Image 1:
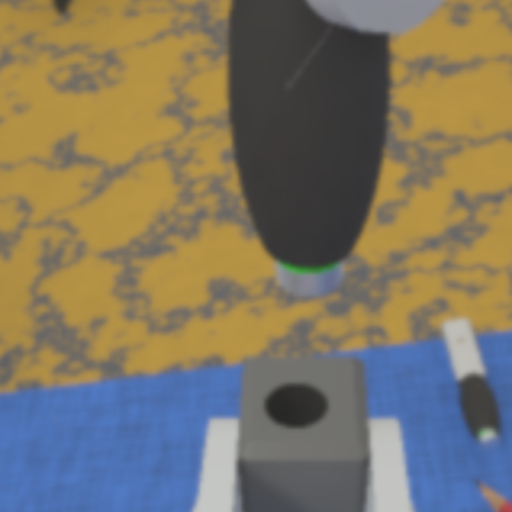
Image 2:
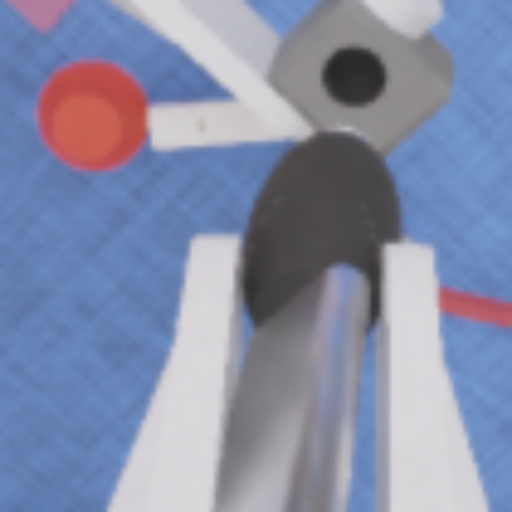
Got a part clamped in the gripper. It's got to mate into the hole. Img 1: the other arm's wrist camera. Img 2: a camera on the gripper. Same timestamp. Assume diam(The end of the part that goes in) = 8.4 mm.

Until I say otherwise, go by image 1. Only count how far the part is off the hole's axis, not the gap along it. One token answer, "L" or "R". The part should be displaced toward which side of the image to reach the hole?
L
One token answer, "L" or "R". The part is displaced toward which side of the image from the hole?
R
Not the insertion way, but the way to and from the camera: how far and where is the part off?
1.7 mm too far from the camera
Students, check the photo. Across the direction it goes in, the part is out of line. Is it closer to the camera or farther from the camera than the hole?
Farther
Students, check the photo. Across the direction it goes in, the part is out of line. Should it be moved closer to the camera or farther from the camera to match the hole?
Closer
